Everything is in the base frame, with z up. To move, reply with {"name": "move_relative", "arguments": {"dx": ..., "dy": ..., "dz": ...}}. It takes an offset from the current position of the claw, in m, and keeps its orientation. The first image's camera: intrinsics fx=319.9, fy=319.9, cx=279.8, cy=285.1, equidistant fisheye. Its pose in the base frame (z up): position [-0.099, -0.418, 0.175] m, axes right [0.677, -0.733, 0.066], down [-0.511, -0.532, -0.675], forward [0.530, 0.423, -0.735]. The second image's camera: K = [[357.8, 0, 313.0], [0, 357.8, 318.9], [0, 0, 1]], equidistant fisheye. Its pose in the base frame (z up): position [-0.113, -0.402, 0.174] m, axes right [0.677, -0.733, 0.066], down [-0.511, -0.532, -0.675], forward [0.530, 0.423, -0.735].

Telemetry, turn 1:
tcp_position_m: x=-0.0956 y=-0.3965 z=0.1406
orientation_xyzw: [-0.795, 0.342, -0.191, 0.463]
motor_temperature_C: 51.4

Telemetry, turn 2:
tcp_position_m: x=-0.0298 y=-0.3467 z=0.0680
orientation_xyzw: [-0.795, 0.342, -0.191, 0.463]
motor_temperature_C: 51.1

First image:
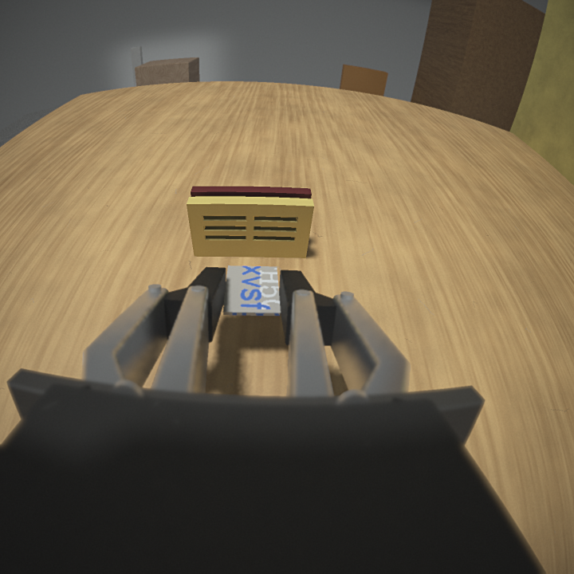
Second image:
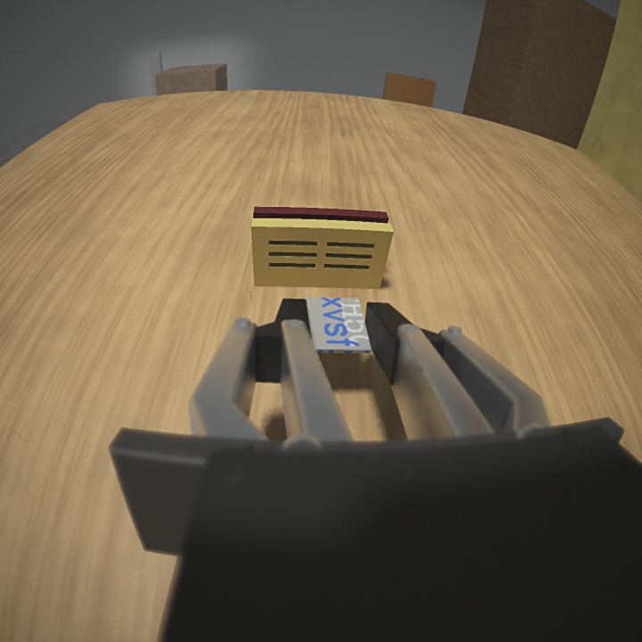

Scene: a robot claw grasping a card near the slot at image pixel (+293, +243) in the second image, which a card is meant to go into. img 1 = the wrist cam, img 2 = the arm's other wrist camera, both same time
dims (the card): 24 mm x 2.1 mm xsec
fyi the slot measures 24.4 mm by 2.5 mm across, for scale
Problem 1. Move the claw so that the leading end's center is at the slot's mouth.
{"name": "move_relative", "arguments": {"dx": 0.0134, "dy": 0.0372, "dz": 0.0038}}
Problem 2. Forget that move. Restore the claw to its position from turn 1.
{"name": "move_relative", "arguments": {"dx": -0.0658, "dy": -0.0498, "dz": 0.0726}}
